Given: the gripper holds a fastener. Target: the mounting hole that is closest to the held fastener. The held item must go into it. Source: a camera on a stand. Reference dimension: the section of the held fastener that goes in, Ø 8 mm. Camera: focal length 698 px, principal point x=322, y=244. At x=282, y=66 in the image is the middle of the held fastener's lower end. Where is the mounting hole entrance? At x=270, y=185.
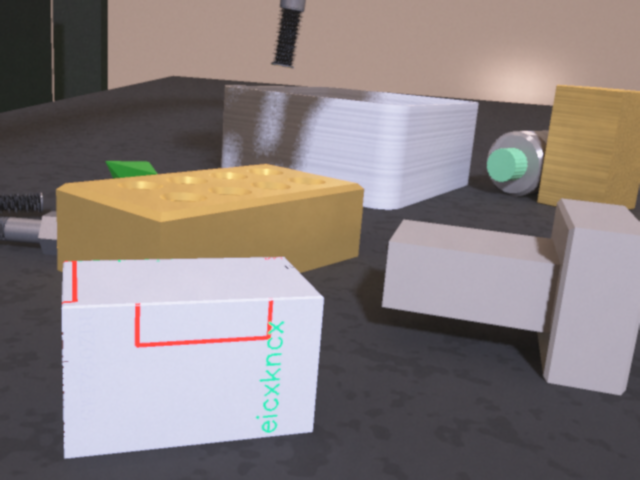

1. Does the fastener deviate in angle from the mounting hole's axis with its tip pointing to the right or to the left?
Left
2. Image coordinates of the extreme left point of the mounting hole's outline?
x=256, y=184
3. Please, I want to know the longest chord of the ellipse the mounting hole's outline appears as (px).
29
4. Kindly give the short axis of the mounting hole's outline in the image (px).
5
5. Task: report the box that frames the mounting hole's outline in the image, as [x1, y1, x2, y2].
[256, 182, 285, 188]
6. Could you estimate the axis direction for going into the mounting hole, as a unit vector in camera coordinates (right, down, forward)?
[-0.08, 0.96, 0.26]
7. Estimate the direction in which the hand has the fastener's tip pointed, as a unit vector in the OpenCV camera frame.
[-0.18, 0.95, 0.26]
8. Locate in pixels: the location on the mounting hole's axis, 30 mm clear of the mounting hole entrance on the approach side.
x=276, y=90
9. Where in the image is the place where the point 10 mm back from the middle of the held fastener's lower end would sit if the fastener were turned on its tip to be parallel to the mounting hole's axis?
x=284, y=33
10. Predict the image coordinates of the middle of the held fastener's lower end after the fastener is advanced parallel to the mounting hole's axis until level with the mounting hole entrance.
x=275, y=185
